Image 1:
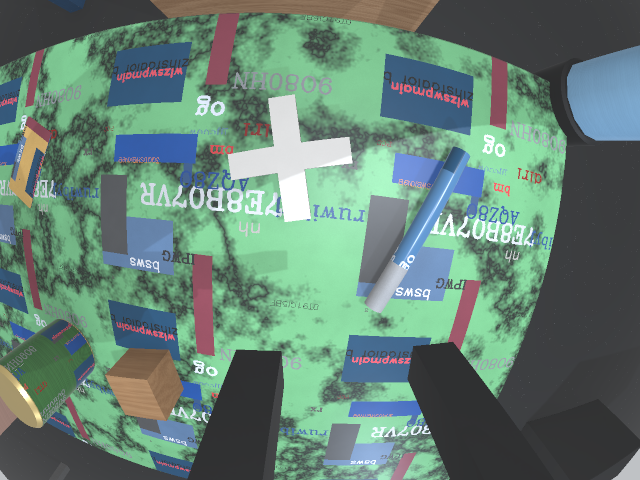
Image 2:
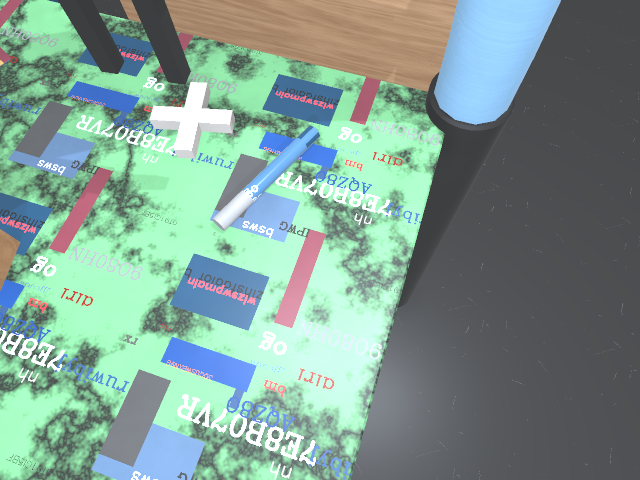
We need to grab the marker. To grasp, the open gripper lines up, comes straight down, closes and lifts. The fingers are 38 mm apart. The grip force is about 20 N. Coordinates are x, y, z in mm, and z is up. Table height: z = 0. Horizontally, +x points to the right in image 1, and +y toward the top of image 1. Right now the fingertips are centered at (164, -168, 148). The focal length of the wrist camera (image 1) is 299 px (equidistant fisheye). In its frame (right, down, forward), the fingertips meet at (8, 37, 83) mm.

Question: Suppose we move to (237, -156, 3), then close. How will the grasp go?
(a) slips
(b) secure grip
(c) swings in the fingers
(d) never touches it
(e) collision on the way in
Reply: b
